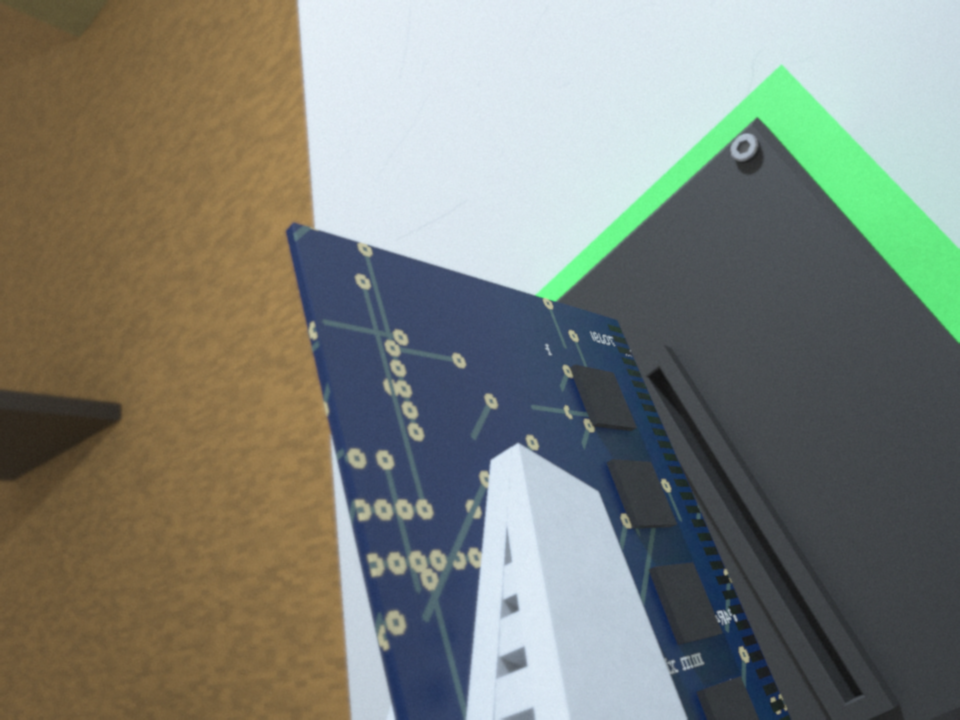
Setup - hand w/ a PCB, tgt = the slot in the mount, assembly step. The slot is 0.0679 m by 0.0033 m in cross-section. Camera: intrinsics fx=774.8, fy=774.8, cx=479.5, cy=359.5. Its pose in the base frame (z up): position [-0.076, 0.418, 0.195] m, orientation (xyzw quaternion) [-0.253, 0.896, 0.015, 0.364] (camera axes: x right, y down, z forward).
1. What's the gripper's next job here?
Tilt the PCB's rear end 2.3° toward the camera, pivoting on its leading end. Twist it 7.5° counterclockwise, as seen from its rear end. Move the PCB 9.9 mm away from the camera. Then slide it straight in.
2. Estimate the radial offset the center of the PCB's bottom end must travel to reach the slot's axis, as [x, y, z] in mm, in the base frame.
[8.3, 5.3, 0.0]
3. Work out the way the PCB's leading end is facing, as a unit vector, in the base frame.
[-0.02, -0.04, -1.00]
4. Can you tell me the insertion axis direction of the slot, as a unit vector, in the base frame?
[0.00, 0.00, -1.00]
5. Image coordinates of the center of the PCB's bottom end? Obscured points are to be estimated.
(698,517)
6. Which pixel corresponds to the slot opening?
(741,516)
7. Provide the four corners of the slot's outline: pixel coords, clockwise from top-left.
(646,376), (658,367), (862,695), (844,703)
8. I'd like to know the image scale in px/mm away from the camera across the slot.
5.2
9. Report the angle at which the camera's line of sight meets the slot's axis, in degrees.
23.0
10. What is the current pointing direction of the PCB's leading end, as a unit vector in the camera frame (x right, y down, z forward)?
[0.69, 0.13, 0.71]
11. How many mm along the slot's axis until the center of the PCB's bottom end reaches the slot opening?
38.0 mm
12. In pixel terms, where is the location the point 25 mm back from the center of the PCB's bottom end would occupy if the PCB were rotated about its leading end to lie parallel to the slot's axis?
(602,516)
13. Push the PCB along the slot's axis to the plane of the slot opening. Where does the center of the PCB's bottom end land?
(795,519)
